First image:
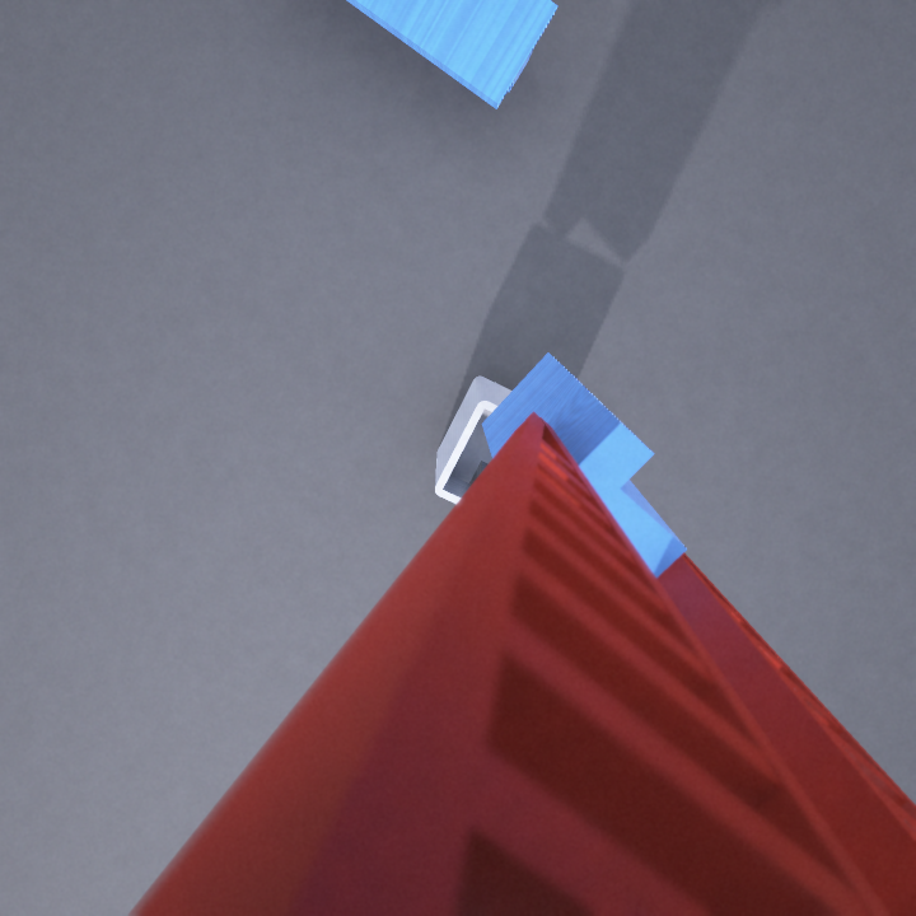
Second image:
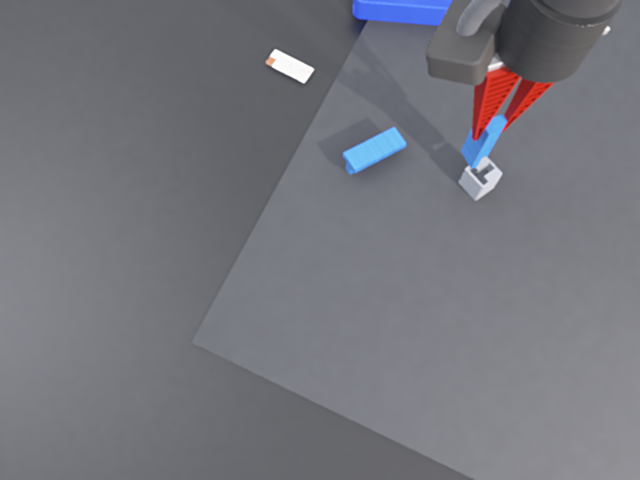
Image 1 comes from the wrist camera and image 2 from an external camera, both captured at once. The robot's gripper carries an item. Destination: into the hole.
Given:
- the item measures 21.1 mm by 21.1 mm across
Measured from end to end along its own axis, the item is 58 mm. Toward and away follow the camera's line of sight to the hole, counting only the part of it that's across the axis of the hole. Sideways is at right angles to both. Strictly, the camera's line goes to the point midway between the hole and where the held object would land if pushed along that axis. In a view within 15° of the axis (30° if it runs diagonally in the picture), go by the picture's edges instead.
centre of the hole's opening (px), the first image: (505, 469)
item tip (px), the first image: (549, 419)
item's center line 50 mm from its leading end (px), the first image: (605, 503)
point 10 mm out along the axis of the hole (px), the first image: (508, 484)
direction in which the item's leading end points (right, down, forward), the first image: [-0.05, -0.31, 0.95]
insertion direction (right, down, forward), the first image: [-0.01, -0.31, 0.95]
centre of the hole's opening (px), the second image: (483, 171)
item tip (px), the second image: (475, 156)
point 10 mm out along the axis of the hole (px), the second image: (486, 166)
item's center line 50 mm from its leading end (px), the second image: (491, 126)
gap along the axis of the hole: 3.5 mm
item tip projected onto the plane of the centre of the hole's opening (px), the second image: (474, 158)
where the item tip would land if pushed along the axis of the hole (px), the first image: (547, 415)

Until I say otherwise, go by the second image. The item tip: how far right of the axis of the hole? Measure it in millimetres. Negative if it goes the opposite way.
-13.4

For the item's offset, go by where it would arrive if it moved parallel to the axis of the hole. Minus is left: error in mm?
-13.4 mm

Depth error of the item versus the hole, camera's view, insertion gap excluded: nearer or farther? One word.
farther

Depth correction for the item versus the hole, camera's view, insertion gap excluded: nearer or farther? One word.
nearer

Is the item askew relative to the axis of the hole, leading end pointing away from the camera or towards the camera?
towards

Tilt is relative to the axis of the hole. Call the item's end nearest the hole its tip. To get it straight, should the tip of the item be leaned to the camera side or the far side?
Lean it 2.3° to the far side.

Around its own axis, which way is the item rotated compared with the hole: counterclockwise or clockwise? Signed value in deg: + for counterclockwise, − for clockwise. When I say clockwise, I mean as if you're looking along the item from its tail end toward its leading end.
-15.7

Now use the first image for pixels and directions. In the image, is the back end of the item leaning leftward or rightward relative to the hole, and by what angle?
Rightward, 2.2°

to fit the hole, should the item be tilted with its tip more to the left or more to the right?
right

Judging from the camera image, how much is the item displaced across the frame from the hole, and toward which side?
13.0 mm toward the right
